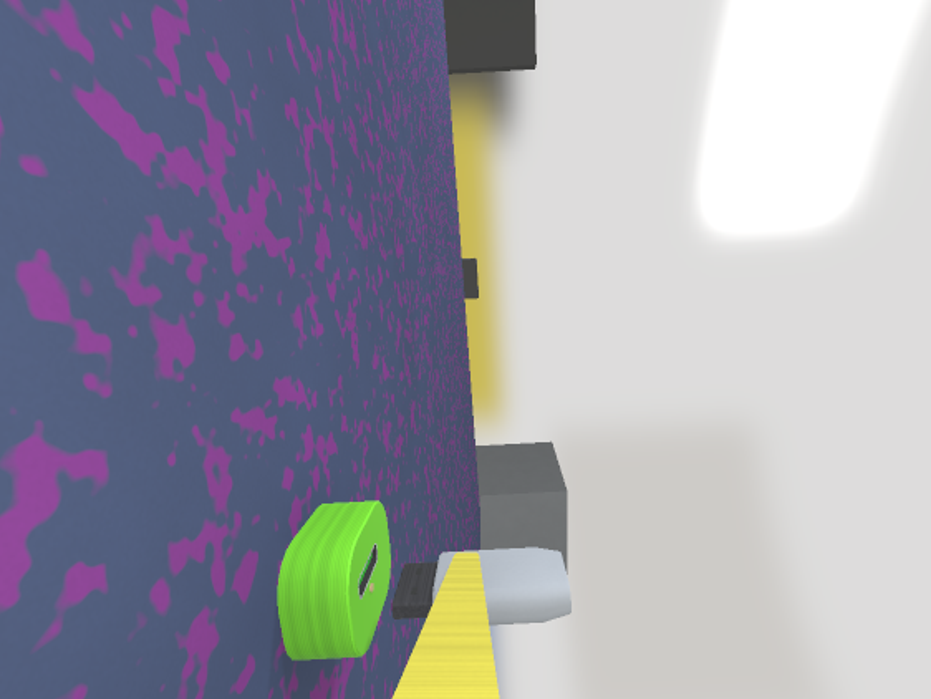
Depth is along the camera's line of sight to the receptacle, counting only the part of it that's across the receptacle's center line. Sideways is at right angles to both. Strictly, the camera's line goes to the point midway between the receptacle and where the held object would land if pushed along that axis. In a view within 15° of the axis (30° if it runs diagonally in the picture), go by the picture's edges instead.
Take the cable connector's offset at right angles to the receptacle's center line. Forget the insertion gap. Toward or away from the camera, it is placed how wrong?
Too much toward the camera

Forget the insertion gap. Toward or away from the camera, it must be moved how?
Away from the camera

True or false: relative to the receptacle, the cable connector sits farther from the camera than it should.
False

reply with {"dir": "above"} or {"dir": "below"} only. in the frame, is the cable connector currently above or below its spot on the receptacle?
{"dir": "below"}

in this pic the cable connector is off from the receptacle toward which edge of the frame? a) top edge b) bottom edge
b

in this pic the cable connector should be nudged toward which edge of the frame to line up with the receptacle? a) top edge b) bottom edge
a
